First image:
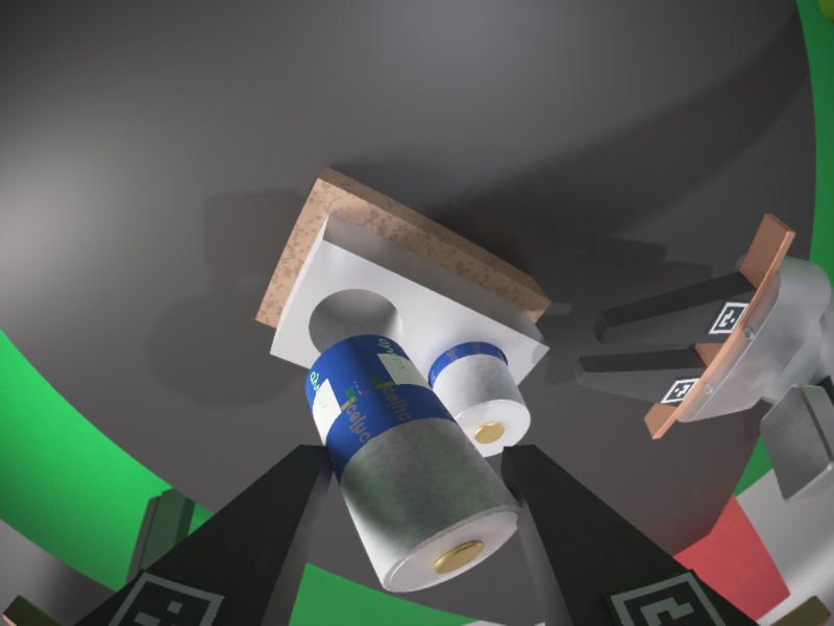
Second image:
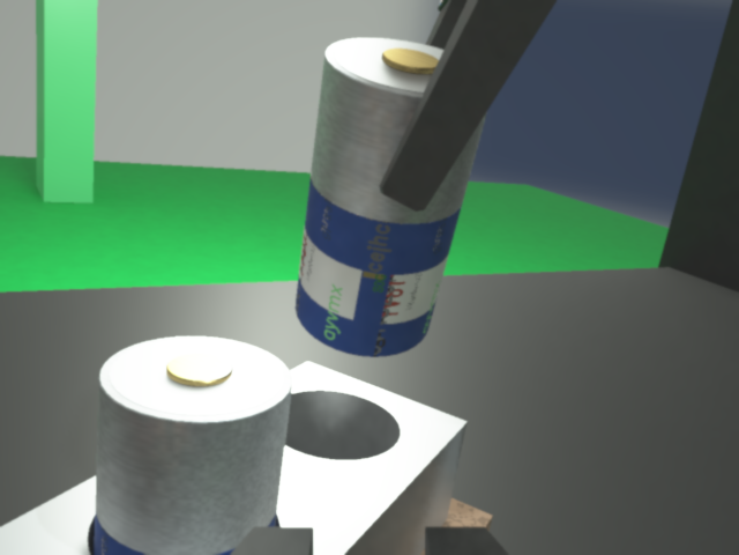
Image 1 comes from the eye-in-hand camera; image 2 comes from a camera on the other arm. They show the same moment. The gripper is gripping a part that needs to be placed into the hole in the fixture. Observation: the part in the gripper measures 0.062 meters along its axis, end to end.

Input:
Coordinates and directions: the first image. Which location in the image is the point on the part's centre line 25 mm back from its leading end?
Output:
[389, 438]
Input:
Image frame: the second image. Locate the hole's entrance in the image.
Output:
[333, 422]
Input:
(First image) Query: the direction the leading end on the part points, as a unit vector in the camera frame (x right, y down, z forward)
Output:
[-0.43, -0.48, 0.77]
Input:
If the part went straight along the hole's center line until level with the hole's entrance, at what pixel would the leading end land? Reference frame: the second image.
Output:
[345, 425]
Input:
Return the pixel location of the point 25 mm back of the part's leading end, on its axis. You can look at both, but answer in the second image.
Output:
[379, 224]
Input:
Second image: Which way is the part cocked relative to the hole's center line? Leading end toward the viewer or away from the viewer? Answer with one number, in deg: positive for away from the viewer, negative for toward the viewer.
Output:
18
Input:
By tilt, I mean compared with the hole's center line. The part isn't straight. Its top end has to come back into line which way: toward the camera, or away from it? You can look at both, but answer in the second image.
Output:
away
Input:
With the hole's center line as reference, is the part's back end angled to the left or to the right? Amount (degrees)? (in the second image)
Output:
right, 2 deg
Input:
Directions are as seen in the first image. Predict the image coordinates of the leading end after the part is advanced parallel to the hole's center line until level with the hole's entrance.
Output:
[358, 322]
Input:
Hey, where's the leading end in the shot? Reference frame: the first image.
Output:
[358, 379]
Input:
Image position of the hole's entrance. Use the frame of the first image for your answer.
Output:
[355, 330]
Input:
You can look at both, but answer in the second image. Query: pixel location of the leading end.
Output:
[362, 312]
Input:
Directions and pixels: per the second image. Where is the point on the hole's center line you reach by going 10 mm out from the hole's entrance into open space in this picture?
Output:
[338, 387]
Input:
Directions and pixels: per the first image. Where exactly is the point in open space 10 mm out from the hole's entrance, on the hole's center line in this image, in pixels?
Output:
[355, 346]
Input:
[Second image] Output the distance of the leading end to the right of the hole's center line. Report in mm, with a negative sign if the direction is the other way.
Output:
3
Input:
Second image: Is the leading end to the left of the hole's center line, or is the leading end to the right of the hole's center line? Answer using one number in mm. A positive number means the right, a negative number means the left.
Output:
3
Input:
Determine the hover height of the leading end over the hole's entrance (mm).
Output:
31 mm
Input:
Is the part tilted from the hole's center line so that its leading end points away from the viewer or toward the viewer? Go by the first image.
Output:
away
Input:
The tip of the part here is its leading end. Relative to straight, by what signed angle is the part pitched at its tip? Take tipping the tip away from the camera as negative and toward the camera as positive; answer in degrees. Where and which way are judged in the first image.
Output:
-2°
